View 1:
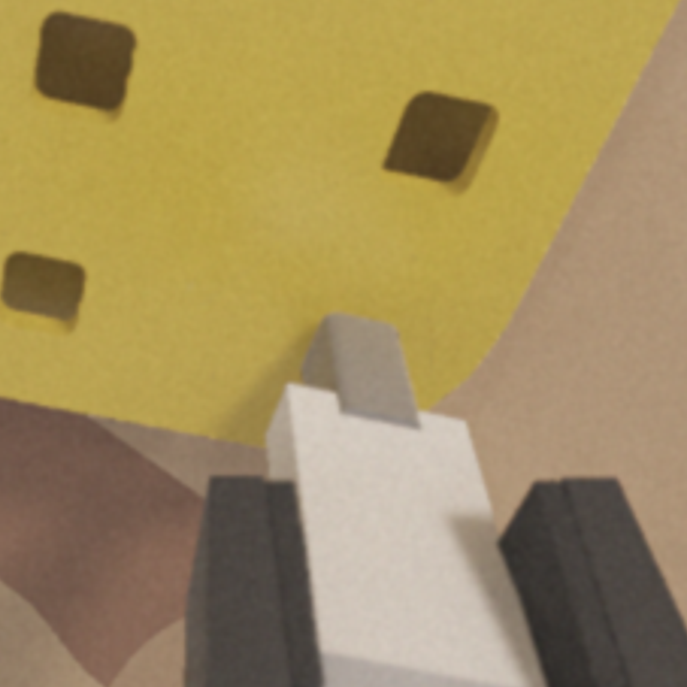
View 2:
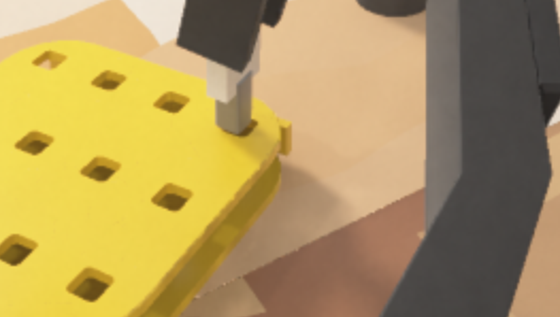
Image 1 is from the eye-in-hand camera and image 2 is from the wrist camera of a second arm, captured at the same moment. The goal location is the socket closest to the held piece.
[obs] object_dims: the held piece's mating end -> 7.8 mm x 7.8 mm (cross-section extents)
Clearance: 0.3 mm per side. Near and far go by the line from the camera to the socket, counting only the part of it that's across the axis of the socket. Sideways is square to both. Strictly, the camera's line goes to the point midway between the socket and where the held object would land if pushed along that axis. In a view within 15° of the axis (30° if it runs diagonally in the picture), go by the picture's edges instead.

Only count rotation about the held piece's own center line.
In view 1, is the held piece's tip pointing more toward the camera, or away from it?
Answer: away

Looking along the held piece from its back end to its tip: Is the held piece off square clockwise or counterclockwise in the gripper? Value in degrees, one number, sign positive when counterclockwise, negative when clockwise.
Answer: -10.9
